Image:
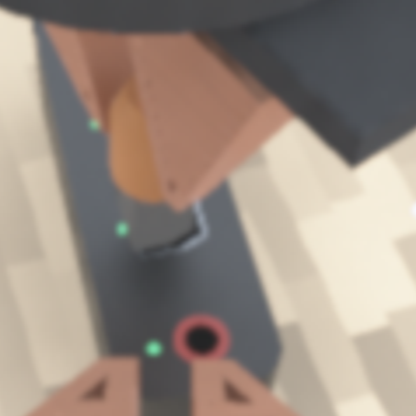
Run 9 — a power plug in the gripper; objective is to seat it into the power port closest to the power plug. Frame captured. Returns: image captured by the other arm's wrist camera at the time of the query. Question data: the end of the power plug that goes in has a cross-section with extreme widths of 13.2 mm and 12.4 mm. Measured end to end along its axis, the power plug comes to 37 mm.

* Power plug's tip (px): (155, 216)
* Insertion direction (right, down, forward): [0.01, 0.48, 0.88]
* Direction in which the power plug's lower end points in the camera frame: [-0.03, 0.43, 0.90]
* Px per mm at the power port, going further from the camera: 4.0
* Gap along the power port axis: 7.7 mm
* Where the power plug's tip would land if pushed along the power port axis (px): (155, 239)
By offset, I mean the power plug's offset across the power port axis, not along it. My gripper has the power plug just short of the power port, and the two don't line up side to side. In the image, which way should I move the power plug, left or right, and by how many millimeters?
Right, 2.5 mm
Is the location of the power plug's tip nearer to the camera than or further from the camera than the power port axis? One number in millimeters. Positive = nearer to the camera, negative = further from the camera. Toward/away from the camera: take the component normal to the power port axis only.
4.5
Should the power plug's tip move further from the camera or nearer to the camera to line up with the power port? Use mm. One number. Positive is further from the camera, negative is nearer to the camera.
4.5
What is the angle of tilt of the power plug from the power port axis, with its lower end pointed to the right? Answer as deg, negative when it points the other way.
-2
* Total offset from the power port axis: 5.2 mm
